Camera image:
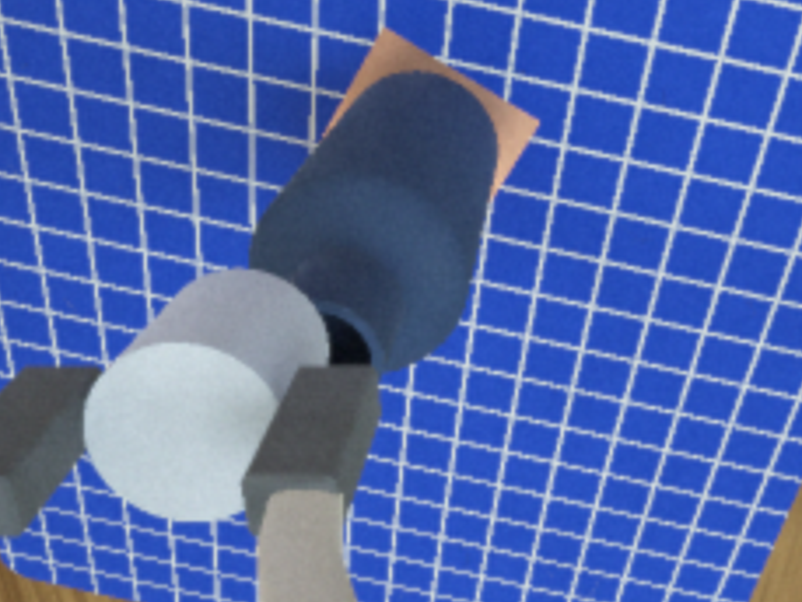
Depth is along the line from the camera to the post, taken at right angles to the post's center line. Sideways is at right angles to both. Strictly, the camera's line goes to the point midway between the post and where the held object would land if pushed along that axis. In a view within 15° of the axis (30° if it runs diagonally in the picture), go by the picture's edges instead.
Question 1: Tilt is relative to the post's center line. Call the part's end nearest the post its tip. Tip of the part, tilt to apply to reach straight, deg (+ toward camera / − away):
4.9°

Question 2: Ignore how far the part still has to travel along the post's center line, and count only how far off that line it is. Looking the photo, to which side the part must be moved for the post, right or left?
Right
